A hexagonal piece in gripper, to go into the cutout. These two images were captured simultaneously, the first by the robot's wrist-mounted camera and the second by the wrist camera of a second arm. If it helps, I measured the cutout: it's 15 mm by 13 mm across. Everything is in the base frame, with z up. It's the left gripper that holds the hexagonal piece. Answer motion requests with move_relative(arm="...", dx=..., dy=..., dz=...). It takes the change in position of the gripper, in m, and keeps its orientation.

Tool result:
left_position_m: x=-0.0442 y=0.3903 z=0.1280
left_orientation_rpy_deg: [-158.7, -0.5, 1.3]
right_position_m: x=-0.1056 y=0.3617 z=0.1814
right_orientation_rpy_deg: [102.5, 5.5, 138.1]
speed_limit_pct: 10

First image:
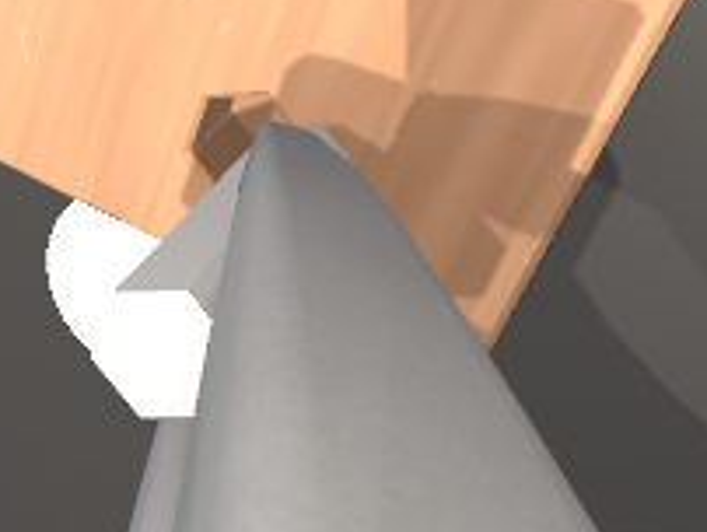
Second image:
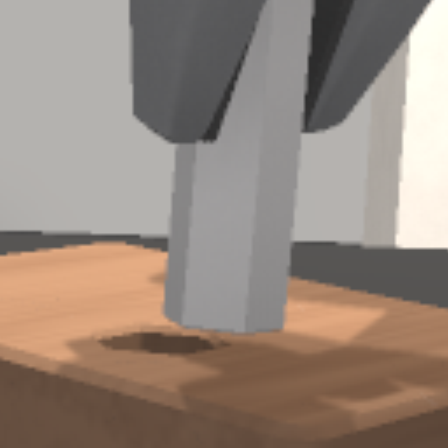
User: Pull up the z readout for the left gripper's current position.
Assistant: 0.1280

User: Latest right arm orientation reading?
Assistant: [102.5, 5.5, 138.1]
